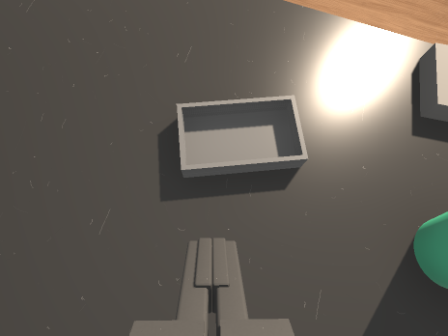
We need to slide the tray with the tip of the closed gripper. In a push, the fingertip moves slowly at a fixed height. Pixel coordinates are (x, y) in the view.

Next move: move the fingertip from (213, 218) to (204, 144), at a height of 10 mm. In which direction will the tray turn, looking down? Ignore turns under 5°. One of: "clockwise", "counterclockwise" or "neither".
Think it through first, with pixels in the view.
In the view, it goes mostly up.
The center of mass is at (239, 137).
The push's line passes left of the center of mass.
Pushing up, left of the center of mass, turns it clockwise.
Answer: clockwise
